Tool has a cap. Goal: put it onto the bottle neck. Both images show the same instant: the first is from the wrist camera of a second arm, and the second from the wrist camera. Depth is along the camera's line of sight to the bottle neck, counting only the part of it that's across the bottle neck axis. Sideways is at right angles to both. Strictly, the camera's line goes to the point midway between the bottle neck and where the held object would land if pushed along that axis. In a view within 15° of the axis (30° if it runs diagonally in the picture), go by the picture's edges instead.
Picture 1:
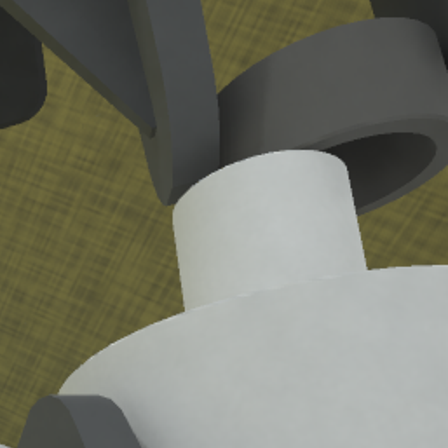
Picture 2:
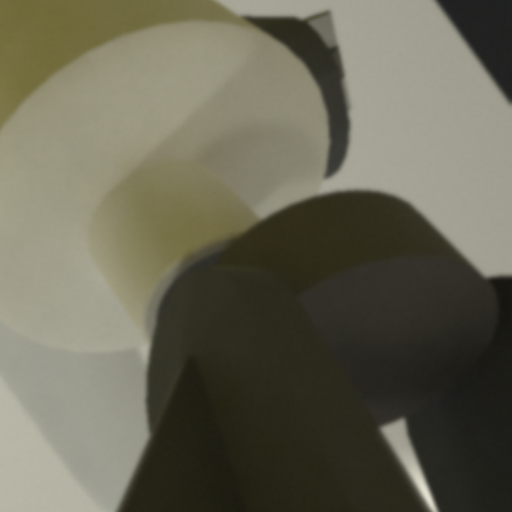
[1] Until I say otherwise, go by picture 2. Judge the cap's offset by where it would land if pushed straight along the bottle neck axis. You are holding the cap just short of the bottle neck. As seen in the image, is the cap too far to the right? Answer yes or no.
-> Yes
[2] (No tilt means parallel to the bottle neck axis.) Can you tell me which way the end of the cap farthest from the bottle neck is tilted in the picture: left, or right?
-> Left
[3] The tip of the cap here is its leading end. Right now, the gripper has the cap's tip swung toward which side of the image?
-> Right
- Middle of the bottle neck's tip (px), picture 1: [255, 195]
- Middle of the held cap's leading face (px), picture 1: [334, 184]
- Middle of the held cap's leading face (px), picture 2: [308, 285]
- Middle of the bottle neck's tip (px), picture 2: [221, 303]
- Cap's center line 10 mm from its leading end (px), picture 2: [355, 347]
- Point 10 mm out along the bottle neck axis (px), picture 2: [268, 360]
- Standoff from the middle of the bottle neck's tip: 1.1 mm
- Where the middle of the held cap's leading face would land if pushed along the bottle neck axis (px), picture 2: [303, 280]
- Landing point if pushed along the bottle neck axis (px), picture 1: [335, 193]
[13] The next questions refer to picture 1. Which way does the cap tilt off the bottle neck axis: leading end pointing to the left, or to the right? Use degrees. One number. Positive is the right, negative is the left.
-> 2.9
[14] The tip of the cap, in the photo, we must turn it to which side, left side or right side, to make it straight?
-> left
